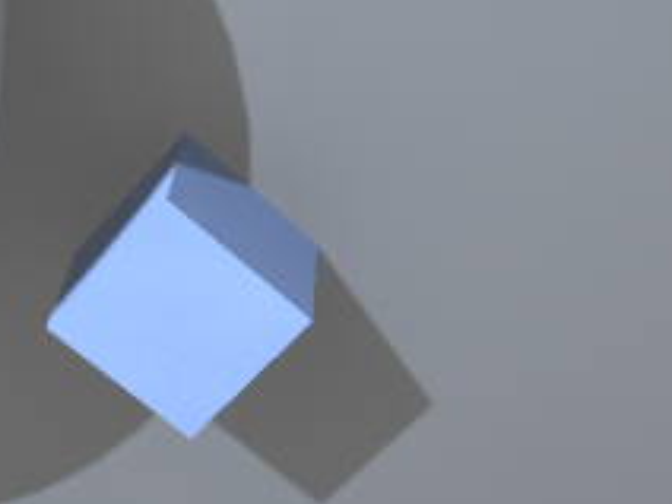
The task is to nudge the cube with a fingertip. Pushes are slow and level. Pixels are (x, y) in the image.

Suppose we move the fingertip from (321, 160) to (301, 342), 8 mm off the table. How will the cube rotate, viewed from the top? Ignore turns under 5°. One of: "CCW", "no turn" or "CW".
CW

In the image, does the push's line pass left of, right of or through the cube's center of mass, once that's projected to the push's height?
Right of it

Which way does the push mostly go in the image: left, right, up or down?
down
